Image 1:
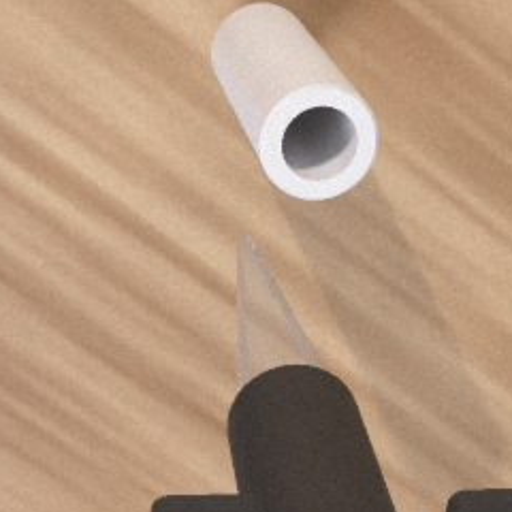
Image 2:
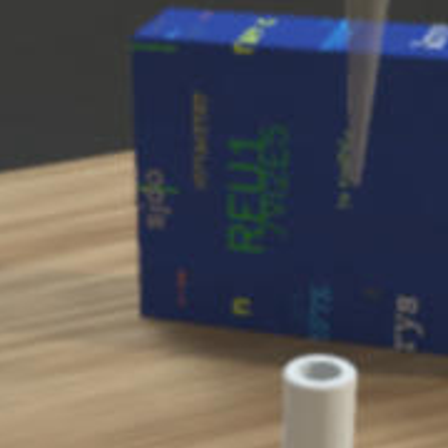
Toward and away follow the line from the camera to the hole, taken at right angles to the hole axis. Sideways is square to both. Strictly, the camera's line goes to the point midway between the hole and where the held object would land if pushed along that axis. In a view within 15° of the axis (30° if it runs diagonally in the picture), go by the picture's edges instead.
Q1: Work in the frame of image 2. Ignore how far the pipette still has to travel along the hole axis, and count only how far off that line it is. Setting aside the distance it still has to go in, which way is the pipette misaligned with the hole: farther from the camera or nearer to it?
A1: Farther

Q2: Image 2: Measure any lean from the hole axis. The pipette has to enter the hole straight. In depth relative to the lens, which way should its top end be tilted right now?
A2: Toward the lens

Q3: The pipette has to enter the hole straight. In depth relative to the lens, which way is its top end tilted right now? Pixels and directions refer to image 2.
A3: Away from the lens

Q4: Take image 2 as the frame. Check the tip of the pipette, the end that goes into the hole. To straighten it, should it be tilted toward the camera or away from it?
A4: Away from it

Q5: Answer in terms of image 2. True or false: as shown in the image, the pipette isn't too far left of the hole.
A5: True

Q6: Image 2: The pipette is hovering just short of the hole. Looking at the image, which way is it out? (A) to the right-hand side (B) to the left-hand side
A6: A

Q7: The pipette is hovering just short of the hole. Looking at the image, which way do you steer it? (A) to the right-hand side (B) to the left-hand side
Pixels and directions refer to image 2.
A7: B
